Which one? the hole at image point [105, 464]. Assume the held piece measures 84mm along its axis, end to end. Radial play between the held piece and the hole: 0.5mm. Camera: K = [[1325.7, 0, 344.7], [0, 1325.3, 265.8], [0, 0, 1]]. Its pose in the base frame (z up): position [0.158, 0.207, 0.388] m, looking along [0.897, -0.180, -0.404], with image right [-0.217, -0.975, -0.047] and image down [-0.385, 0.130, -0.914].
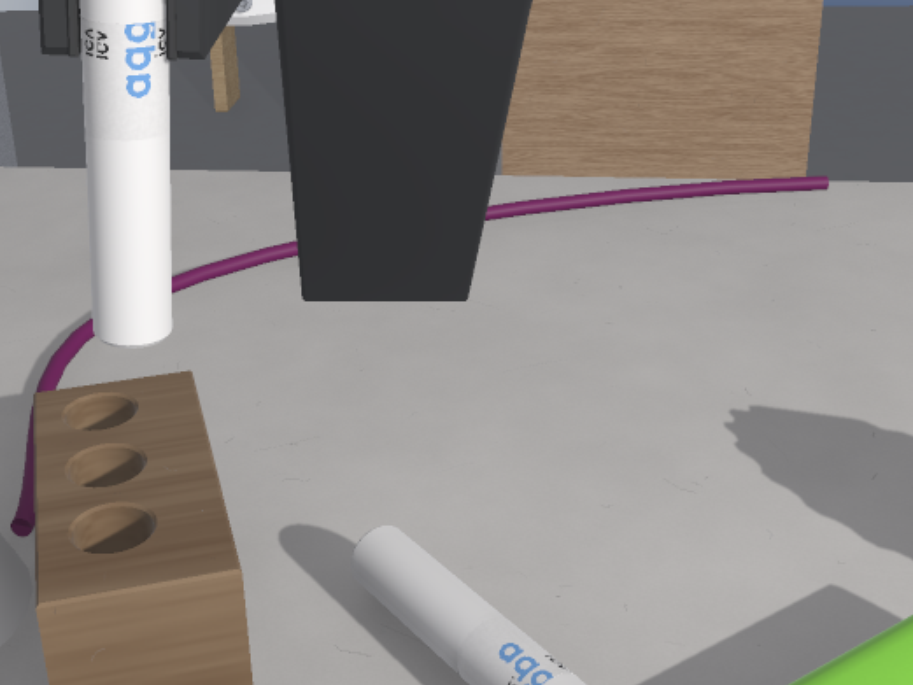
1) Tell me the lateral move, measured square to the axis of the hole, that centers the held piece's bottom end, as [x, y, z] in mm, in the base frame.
[15.4, 8.9, 0.0]
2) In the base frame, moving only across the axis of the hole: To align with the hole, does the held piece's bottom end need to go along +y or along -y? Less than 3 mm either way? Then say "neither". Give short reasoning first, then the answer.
Move right ≈ -8.9 mm, along [0.00, -1.00, 0.00]
Move to the far side ≈ 15.4 mm, along [1.00, 0.00, 0.00]
y: -8.9 × -1.0 + 15.4 × 0.0 = 8.9 mm
=> +y
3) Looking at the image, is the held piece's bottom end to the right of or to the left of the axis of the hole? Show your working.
Lower end at (132, 332), hole at (105, 464)
Gap along the axis ≈ 37.9 mm
Pushed straight in, it lands at (153, 496)
Its miss has a component of 42.9 px right
Scale that way ≈ 4.82 px/mm
Offset = 42.9 / 4.82 = 8.9 mm
=> right
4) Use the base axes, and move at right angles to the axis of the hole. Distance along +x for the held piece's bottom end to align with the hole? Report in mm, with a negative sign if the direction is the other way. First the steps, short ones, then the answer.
Move right ≈ -8.9 mm, along [0.00, -1.00, 0.00]
Move to the far side ≈ 15.4 mm, along [1.00, 0.00, 0.00]
x: -8.9 × 0.0 + 15.4 × 1.0 = 15.4 mm
=> 15.4
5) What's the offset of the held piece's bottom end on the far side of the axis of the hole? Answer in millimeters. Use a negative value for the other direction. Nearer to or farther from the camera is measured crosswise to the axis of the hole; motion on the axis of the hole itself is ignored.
-15.4
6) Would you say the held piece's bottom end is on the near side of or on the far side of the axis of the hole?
near side
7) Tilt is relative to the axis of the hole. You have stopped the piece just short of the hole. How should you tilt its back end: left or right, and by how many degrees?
Left, 5°
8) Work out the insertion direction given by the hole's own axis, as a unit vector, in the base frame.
[0.00, 0.00, -1.00]
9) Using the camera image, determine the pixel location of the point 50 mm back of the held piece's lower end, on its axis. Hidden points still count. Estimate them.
(126, 82)
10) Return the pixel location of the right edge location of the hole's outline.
(143, 458)
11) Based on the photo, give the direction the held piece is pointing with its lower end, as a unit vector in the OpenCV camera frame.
[-0.04, 0.92, 0.40]
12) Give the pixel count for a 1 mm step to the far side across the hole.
2.4
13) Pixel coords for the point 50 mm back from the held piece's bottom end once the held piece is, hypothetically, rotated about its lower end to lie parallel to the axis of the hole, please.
(101, 83)
